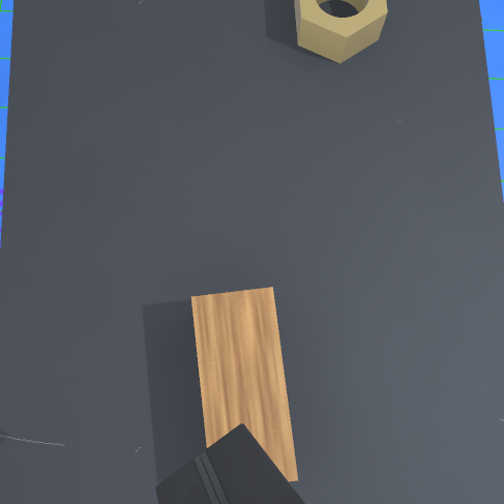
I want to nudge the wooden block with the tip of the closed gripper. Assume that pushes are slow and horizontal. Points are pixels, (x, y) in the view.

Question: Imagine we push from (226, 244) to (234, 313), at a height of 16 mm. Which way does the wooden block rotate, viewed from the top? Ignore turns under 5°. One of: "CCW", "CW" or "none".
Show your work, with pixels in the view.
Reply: In the view, it goes mostly down.
The center of mass is at (243, 386).
The push's line passes through the center of mass.
Pushing down, through the center of mass, slides it with almost no turn.
Answer: none
